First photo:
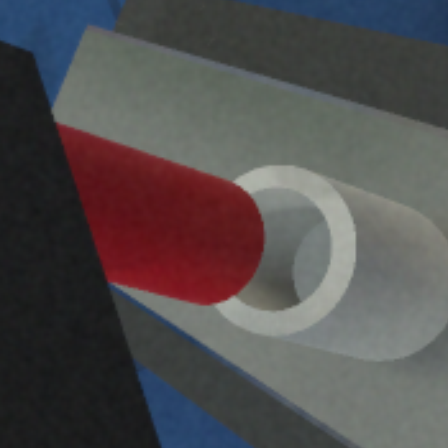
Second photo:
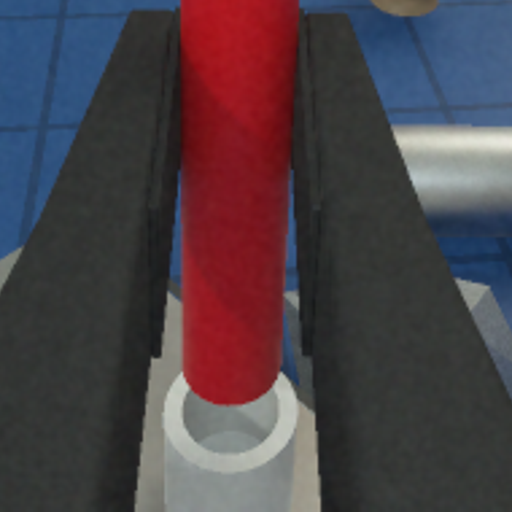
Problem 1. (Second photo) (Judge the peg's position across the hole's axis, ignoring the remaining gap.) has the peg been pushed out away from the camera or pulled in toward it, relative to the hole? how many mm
pulled in toward the camera, 1 mm
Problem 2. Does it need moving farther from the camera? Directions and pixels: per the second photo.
Yes.
